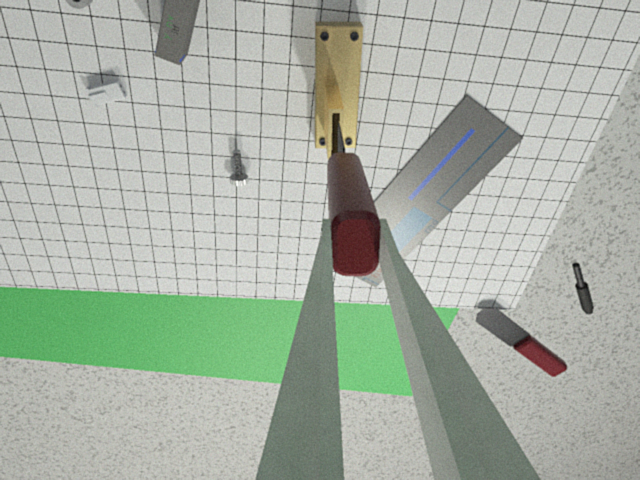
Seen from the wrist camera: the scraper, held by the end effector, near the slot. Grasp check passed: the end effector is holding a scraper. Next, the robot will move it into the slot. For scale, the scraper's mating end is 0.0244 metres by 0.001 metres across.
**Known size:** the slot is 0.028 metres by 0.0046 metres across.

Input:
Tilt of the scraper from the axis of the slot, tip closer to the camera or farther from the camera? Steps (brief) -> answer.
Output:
Tip at (338, 142)
50 mm back along its center line: (342, 164)
If it were straight, that would be at (345, 185)
The difference has a component of 19.3 px closer to the camera
At about 1.83 px/mm, that's 19.3 / 1.83 = 10.5 mm
Its back end leans asin(10.5 / 50) = 12° that way, so its tip points farther from the camera
=> farther
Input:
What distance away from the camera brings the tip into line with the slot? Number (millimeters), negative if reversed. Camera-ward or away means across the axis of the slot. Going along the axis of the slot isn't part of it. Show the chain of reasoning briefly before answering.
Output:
Tip at (338, 142), slot at (335, 135)
Gap along the axis ≈ 14.4 mm
Pushed straight in, it lands at (336, 131)
Its miss has a component of 3.1 px closer to the camera
Scale that way ≈ 1.56 px/mm
Offset = 3.1 / 1.56 = 2.0 mm
=> +2.0
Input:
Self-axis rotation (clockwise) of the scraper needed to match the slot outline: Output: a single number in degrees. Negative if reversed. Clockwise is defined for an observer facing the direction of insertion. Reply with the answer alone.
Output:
+1
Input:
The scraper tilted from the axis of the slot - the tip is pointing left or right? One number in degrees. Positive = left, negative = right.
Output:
0
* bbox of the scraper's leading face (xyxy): [337, 134, 338, 149]
